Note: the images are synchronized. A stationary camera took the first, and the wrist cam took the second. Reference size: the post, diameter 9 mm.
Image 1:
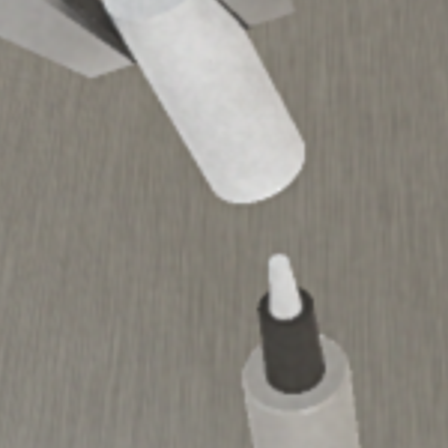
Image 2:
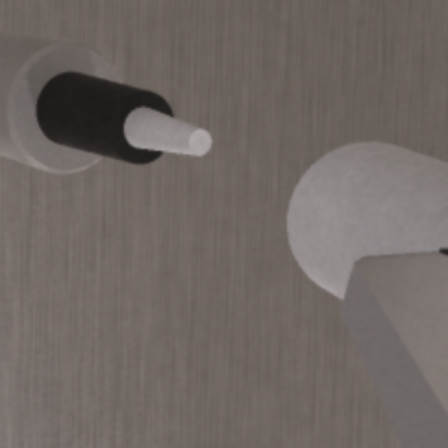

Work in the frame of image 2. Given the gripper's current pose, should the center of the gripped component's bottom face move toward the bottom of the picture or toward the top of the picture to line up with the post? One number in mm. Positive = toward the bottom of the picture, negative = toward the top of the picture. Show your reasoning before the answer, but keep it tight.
Leading end at (365, 220), post at (200, 142)
Gap along the axis ≈ 21.9 mm
Pushed straight on, it lands at (195, 170)
Its miss has a component of 27.6 px toward the bottom of the picture
Scale that way ≈ 9.97 px/mm
Offset = 27.6 / 9.97 = 2.8 mm
Answer: -2.8
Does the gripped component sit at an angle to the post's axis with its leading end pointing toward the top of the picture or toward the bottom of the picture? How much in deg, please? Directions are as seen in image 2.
up, 4 deg
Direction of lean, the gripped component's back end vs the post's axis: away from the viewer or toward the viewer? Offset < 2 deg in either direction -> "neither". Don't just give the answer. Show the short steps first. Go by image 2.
If it were straight, the gripped component would be seen about 45° from end-on
It's seen about 31° from end-on
Its back end leans 45 - 31 = 14° toward the viewer, so its leading end points away from the viewer
Answer: toward
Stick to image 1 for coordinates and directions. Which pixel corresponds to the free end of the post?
(278, 261)
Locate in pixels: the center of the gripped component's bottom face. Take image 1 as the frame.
(258, 165)
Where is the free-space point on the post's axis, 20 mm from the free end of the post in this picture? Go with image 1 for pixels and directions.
(263, 161)
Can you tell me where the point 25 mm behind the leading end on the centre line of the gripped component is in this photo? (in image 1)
(183, 31)
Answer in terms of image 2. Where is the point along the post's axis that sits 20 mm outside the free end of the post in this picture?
(352, 182)
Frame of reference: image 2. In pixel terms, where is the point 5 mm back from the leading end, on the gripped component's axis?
(398, 235)
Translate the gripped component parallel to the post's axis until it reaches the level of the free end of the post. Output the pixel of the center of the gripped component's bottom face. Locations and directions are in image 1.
(275, 276)
